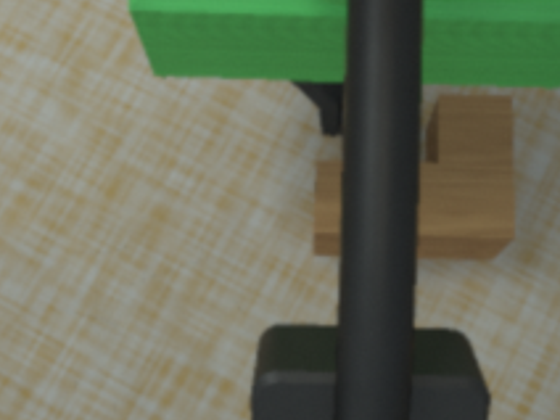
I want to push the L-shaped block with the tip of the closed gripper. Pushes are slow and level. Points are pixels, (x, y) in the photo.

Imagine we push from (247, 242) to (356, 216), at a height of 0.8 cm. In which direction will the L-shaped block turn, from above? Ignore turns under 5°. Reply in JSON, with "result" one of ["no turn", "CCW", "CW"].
{"result": "no turn"}
